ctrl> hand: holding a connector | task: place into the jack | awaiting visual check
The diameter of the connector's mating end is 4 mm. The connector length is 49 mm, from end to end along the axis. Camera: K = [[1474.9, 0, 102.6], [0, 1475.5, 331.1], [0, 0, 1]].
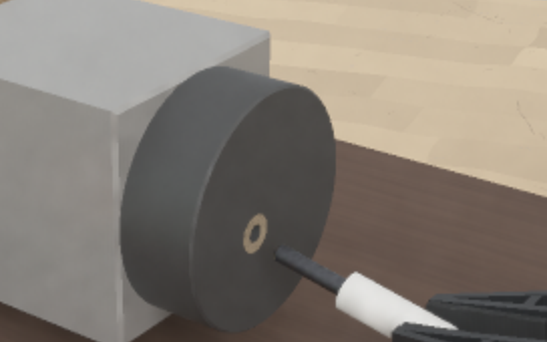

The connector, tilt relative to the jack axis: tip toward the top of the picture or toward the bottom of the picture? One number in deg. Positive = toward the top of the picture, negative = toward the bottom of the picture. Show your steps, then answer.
Tip at (277, 251)
30 mm back along its center line: (395, 317)
If it were straight, that would be at (399, 292)
The difference has a component of 25.4 px toward the bottom of the picture
At about 4.88 px/mm, that's 25.4 / 4.88 = 5.2 mm
Its tail end leans asin(5.2 / 30) = 10° that way, so its tip points toward the top of the picture
=> 10
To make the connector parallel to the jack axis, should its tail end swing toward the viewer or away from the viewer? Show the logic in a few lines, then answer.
If it were straight, the connector would be seen about 61° from end-on
It's seen about 69° from end-on
Its tail end leans 69 - 61 = 8° away from the viewer, so its tip points toward the viewer
=> Toward
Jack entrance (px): (255, 233)
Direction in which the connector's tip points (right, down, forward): [-0.76, -0.48, 0.43]
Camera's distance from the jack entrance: 32.6 cm
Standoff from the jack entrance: 7.2 mm
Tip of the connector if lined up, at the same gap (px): (282, 242)
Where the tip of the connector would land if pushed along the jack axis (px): (249, 242)
